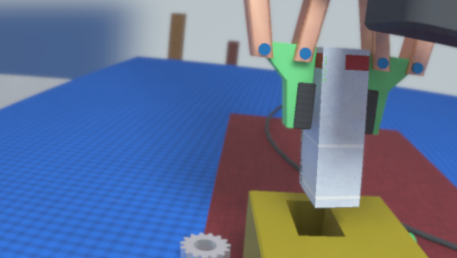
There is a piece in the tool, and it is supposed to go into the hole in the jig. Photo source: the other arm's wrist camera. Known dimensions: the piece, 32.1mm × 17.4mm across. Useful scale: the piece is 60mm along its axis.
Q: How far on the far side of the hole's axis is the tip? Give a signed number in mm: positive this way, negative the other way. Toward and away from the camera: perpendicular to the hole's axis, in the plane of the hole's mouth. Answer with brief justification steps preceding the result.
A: Tip at [327, 194], hole at [313, 217]
Gap along the axis ≈ 11.6 mm
Pushed straight in, it lands at [323, 219]
Its miss has a component of 1.1 px to the near side
Scale that way ≈ 1.0 px/mm
Offset = 1.1 / 1.0 = 1.1 mm
Answer: -1.1
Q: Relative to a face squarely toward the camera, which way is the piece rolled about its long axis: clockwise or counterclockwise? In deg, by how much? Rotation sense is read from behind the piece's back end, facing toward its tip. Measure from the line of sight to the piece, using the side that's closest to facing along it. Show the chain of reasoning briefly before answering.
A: Across its tip, its midline runs from [306, 195] to [347, 194]
Square to the camera, that would run from [306, 193] to [348, 196]
So it's rolled about 15° counterclockwise
Answer: Counterclockwise, 15°
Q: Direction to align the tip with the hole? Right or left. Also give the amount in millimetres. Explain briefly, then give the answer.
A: Tip at [327, 194], hole at [313, 217]
Gap along the axis ≈ 11.6 mm
Pushed straight in, it lands at [323, 219]
Its miss has a component of 9.8 px right
Scale that way ≈ 2.36 px/mm
Offset = 9.8 / 2.36 = 4.2 mm
Answer: Left, 4.2 mm
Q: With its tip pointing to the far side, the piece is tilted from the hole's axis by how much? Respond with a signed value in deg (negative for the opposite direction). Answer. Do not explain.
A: -5
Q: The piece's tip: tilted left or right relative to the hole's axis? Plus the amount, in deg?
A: Right, 5°
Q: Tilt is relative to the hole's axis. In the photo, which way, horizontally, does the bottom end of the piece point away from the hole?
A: Right
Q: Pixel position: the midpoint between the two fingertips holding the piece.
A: [330, 128]
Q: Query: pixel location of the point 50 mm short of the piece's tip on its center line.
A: [334, 72]
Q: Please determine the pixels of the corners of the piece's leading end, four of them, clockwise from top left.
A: [299, 184], [337, 183], [358, 206], [315, 208]
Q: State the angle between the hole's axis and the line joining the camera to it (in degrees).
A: 65°
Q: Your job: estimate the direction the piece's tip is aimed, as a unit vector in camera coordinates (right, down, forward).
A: [-0.05, 0.97, 0.23]
